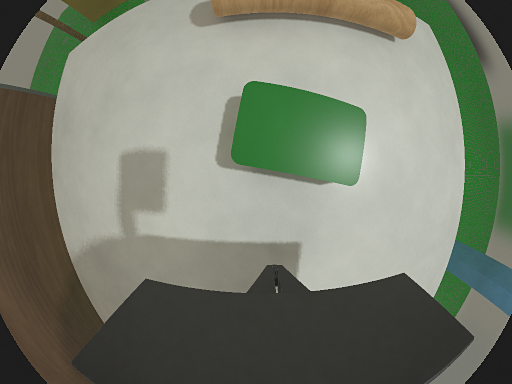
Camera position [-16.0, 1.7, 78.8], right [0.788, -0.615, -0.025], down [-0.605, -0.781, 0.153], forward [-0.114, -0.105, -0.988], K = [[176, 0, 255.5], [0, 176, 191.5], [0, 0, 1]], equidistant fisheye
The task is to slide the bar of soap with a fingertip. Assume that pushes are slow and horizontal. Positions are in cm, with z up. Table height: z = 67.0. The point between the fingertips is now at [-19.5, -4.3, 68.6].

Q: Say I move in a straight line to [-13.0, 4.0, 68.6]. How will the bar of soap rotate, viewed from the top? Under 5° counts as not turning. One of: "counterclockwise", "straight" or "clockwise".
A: clockwise

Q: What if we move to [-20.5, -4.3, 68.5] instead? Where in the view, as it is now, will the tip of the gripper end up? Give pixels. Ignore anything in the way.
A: [262, 276]
